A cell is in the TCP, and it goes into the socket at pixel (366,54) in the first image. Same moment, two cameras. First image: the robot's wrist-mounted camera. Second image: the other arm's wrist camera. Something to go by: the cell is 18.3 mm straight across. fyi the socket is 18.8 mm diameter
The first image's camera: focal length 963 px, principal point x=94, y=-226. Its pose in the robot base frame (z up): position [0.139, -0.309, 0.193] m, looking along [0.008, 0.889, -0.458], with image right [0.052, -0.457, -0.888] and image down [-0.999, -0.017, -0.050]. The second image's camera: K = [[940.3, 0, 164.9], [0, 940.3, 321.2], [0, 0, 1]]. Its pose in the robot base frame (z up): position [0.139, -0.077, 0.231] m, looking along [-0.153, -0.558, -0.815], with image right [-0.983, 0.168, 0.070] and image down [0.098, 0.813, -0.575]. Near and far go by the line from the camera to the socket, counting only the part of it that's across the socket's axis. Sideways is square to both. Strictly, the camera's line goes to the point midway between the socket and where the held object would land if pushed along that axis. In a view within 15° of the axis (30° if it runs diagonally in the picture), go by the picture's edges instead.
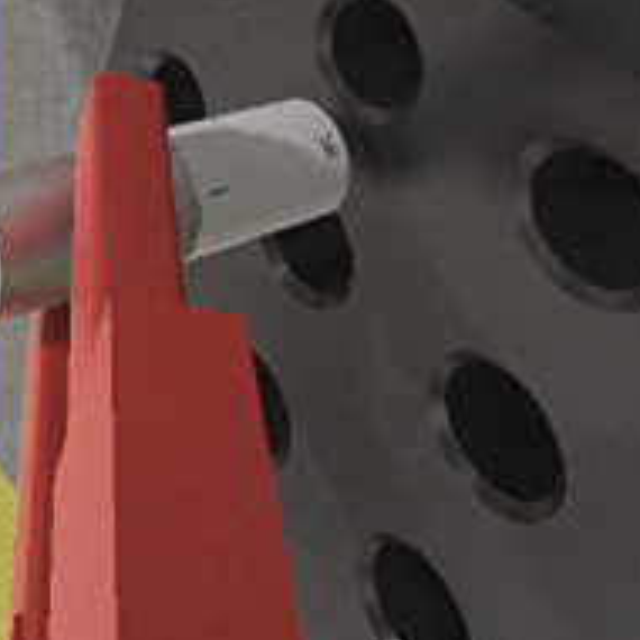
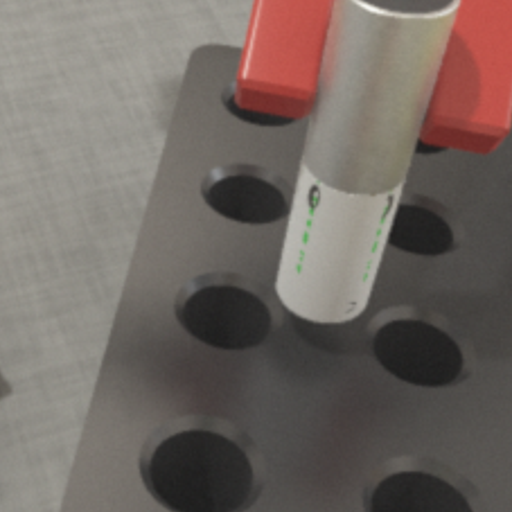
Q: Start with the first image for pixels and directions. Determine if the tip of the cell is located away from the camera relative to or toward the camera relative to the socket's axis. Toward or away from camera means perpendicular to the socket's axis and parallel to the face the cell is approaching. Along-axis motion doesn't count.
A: Away
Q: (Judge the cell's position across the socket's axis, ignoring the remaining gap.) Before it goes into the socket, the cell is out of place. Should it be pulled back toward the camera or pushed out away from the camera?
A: Pulled back
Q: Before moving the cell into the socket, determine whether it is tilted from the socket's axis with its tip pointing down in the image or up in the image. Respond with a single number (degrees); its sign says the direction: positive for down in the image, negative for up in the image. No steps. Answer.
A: 2
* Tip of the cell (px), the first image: x=307, y=155
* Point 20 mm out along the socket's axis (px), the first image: x=283, y=76
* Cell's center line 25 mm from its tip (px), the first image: x=195, y=187
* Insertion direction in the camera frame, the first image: [0.81, 0.00, 0.58]
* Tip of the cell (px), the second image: x=321, y=290
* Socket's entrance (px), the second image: x=228, y=309
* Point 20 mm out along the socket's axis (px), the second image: x=243, y=236
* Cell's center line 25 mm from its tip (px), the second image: x=346, y=193
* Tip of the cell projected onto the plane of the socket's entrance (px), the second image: x=312, y=321
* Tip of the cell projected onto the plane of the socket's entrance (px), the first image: x=342, y=143
